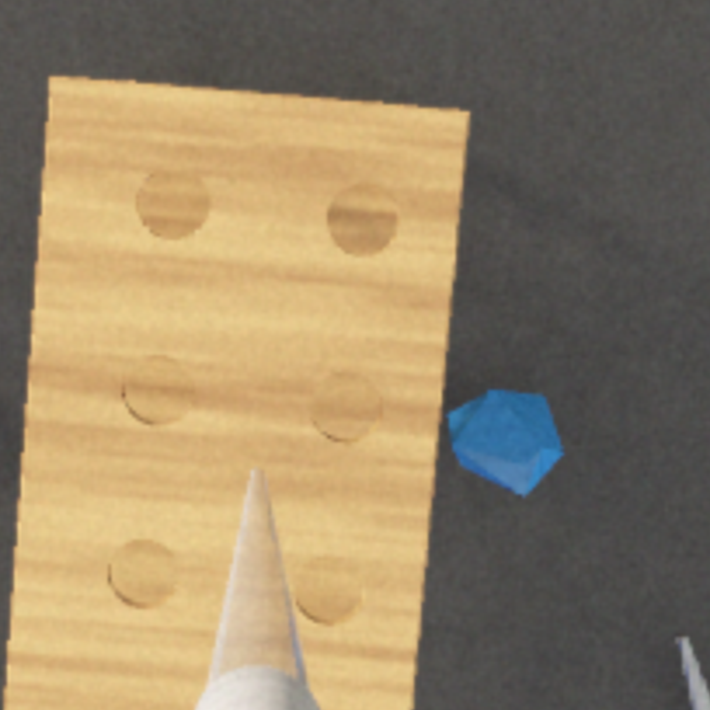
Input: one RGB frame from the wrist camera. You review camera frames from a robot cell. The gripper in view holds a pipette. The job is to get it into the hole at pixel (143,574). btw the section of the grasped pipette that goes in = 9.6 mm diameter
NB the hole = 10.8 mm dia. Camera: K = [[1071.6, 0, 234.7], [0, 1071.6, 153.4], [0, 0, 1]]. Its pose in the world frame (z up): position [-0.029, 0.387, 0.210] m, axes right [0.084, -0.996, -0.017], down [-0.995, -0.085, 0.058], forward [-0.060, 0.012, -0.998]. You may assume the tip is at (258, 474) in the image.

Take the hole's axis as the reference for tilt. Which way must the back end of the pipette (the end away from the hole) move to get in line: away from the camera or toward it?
Toward it

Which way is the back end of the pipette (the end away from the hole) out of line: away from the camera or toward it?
Away from the camera

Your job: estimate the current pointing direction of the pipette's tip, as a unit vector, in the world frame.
[0.03, 0.00, -1.00]

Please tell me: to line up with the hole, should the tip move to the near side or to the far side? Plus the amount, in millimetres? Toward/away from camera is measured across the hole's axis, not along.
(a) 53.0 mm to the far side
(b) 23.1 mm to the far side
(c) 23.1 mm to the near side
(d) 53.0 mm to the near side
b

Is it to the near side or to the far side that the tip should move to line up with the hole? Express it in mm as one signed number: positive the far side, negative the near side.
23.1

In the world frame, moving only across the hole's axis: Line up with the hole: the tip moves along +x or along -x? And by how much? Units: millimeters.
22.4 mm -x

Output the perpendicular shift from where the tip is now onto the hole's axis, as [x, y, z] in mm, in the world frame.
[-22.4, 15.1, 0.0]

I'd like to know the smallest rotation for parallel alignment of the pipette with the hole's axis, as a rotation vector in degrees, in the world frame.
[0, 2, 0]

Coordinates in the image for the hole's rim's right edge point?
(179, 578)

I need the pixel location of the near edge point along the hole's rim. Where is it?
(147, 539)

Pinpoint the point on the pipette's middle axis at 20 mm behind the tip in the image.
(258, 543)

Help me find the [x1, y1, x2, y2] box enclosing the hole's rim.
[107, 538, 179, 609]

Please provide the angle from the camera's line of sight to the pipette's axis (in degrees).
22

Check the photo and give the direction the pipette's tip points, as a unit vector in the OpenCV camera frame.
[0.02, -0.09, 1.00]

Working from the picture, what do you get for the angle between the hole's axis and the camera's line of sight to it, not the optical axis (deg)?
25

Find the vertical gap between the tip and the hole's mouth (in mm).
16.3

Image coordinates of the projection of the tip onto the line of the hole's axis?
(131, 628)
